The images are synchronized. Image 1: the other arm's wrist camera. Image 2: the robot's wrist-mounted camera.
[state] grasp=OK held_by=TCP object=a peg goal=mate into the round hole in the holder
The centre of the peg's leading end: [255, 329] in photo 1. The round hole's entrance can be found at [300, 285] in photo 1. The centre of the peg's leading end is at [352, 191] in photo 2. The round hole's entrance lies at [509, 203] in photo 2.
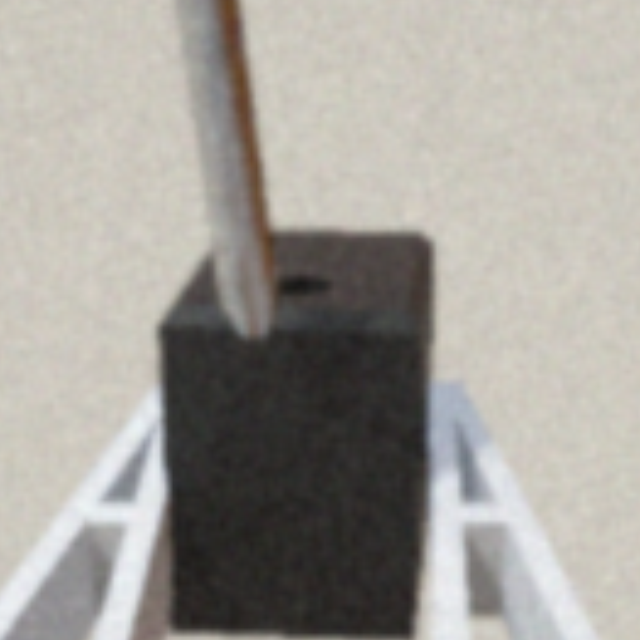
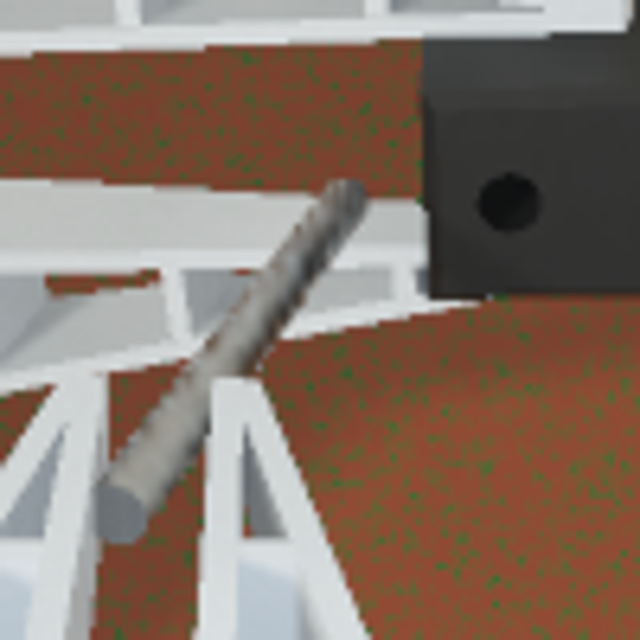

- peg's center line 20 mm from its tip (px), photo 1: [219, 87]
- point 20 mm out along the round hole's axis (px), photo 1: [298, 53]
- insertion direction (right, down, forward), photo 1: [-0.01, 0.94, 0.33]
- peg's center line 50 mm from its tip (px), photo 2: [183, 421]
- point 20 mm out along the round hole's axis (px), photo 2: [514, 302]
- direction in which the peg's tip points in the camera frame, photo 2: [0.26, -0.43, 0.87]
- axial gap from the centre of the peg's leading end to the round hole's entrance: 0.4 mm
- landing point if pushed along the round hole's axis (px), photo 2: [352, 189]
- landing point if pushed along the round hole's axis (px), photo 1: [255, 335]

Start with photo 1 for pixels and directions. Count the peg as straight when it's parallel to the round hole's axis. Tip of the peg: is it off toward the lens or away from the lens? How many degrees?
Away from the lens, 11°

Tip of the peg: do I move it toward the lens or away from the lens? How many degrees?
Toward the lens, 11°

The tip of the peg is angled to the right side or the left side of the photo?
It is angled to the right side.

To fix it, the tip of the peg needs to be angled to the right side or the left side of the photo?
It needs to be angled to the left side.

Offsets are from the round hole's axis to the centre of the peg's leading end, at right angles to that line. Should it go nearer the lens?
No

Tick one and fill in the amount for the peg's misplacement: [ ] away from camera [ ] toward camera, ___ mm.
Toward camera, 14.6 mm

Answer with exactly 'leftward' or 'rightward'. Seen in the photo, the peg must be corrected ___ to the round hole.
rightward
